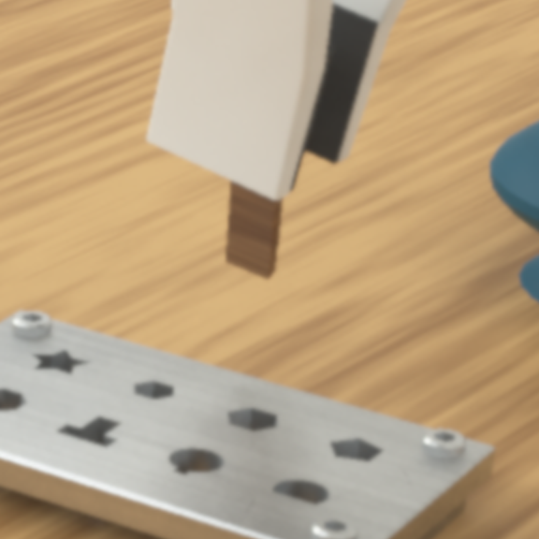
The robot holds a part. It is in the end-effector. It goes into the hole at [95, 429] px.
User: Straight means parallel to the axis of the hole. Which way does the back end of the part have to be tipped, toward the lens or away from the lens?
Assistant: Away from the lens
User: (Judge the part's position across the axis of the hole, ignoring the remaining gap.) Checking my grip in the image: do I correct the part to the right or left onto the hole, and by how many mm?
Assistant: Left, 21.6 mm
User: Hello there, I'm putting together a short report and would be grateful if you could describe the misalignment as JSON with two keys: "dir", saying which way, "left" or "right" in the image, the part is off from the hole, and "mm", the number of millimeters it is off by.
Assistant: {"dir": "right", "mm": 21.6}
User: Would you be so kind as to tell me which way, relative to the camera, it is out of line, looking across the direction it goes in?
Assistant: Away from the camera
